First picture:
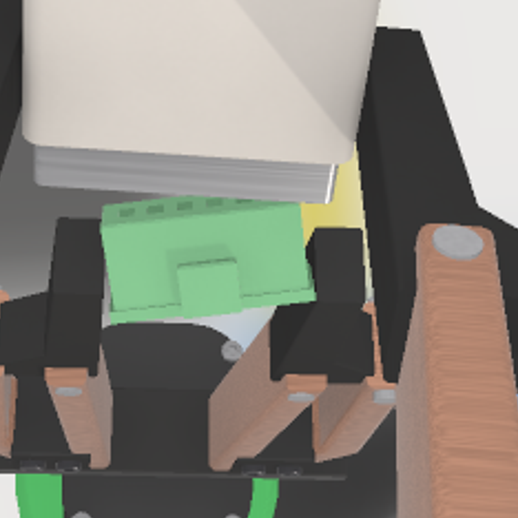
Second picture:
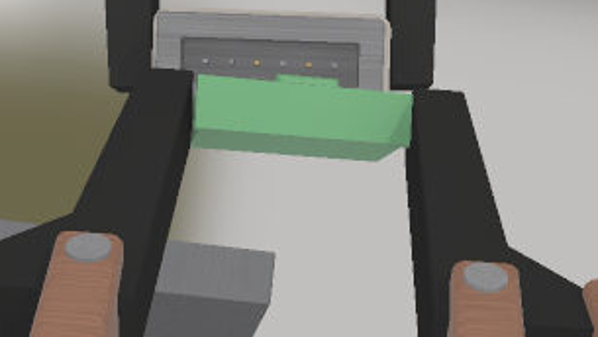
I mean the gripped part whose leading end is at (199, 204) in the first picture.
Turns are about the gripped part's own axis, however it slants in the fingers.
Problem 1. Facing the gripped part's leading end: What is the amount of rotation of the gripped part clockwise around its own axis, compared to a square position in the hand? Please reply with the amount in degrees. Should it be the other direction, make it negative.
2
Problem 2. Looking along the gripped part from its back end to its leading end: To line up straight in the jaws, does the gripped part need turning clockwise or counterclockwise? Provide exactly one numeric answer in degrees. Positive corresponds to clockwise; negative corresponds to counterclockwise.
2
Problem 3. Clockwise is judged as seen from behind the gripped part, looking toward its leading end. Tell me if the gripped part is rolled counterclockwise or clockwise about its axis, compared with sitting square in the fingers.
counterclockwise
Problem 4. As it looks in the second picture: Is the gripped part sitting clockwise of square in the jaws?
no
